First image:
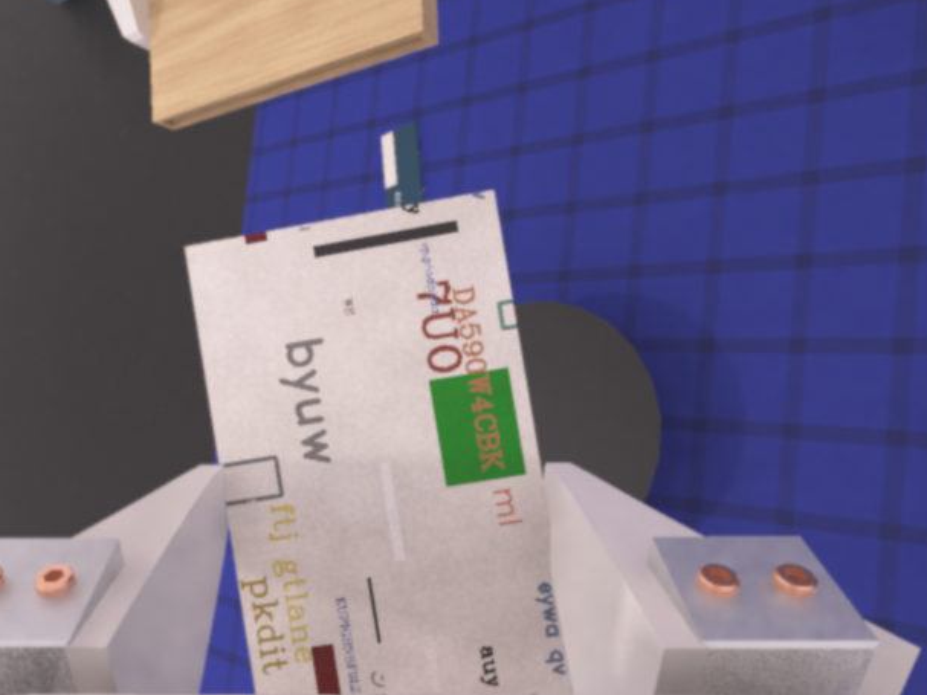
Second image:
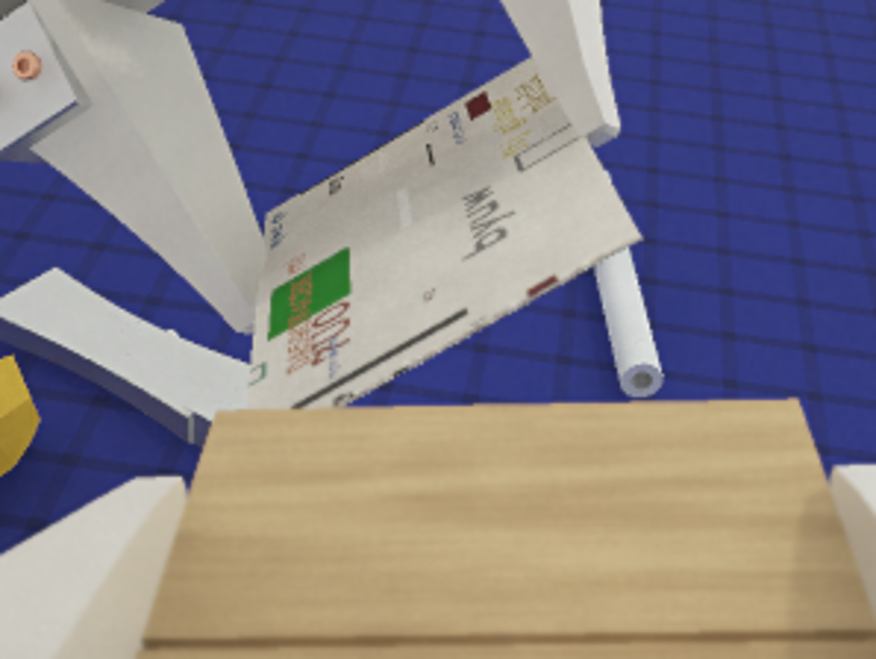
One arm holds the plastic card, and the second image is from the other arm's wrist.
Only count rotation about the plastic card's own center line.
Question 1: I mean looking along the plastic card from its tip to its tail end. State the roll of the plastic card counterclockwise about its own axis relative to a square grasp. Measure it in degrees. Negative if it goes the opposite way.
-3

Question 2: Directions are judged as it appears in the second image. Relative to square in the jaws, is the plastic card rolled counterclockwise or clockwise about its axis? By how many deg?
clockwise, 3 degrees

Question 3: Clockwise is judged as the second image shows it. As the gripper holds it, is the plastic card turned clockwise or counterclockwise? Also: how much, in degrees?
clockwise, 3 degrees

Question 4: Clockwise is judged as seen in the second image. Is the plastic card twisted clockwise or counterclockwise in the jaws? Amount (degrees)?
clockwise, 3 degrees
